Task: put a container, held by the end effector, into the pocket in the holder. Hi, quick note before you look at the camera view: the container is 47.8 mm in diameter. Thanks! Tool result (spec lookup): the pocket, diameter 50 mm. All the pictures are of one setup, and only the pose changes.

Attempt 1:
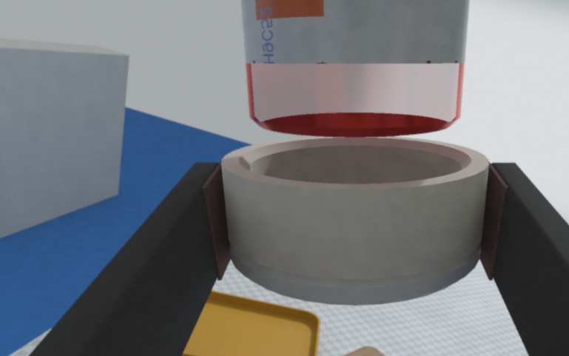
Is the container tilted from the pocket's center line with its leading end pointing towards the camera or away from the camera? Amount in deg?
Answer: 0°

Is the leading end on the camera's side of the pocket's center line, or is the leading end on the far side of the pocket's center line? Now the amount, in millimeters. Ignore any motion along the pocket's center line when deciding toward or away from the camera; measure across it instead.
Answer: 0.0 mm
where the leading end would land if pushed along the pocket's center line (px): [355, 155]
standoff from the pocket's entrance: 7.7 mm

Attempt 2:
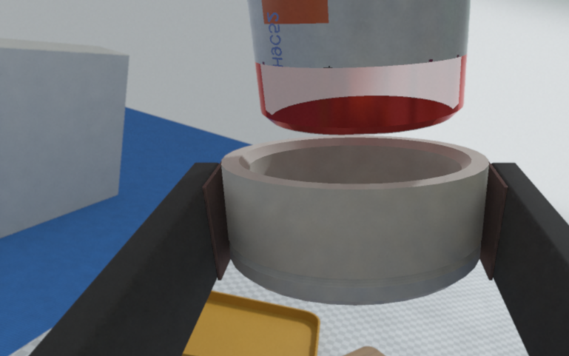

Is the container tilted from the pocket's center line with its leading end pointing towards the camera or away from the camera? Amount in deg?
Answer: away, 6°

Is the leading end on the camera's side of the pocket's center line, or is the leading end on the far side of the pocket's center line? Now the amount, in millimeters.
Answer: far side, 5.1 mm
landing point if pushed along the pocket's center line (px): [361, 151]
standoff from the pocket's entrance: 9.5 mm

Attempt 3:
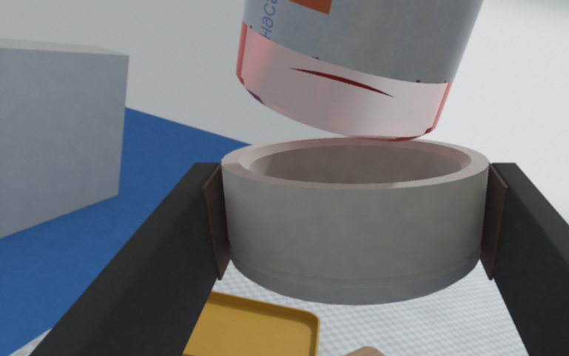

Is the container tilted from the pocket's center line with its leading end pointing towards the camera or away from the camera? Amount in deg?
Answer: away, 12°

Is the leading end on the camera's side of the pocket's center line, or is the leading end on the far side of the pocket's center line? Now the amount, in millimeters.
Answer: far side, 3.6 mm
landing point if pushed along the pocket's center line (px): [338, 152]
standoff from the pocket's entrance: 12.4 mm

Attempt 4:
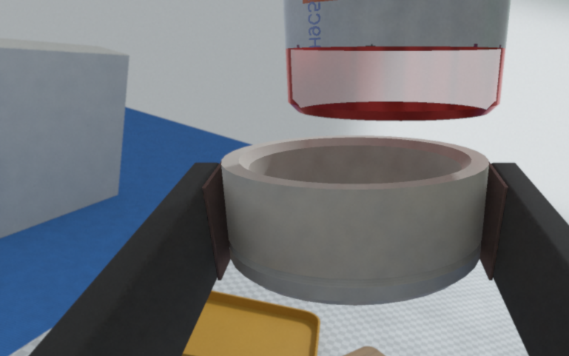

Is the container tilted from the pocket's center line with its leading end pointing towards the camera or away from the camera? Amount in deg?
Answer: 0°

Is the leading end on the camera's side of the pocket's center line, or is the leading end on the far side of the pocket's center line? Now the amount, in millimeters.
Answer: far side, 1.4 mm
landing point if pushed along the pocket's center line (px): [391, 154]
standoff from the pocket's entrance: 10.6 mm

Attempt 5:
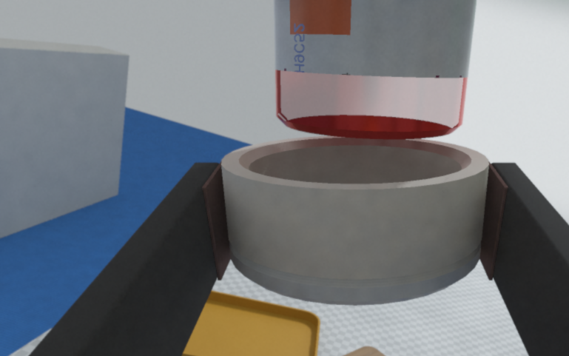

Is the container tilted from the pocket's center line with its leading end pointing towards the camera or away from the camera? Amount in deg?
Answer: 0°

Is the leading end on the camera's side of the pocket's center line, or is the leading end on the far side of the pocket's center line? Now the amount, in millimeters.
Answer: far side, 13.7 mm
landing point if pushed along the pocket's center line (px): [368, 145]
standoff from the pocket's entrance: 5.3 mm

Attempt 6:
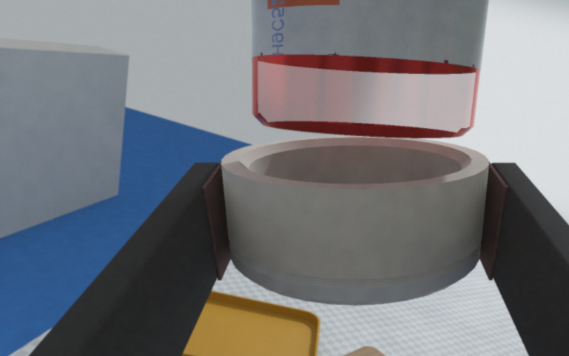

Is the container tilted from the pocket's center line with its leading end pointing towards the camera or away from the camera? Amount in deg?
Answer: towards, 4°

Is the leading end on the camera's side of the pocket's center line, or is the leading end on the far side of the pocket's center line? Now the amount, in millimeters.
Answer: camera's side, 5.5 mm
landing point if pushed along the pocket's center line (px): [362, 160]
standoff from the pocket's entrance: 7.1 mm
